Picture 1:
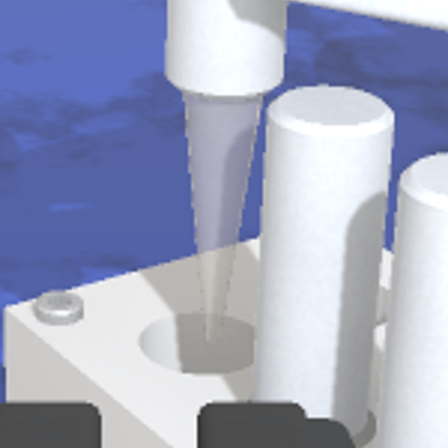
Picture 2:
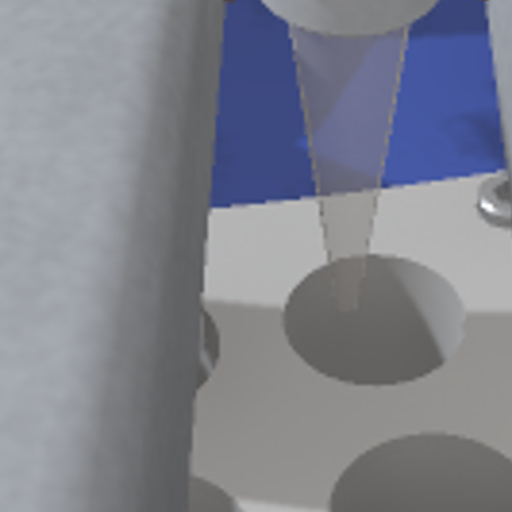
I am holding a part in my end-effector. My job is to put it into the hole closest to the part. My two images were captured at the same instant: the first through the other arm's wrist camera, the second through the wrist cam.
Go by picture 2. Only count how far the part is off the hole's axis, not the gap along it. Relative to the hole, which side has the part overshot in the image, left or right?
Left
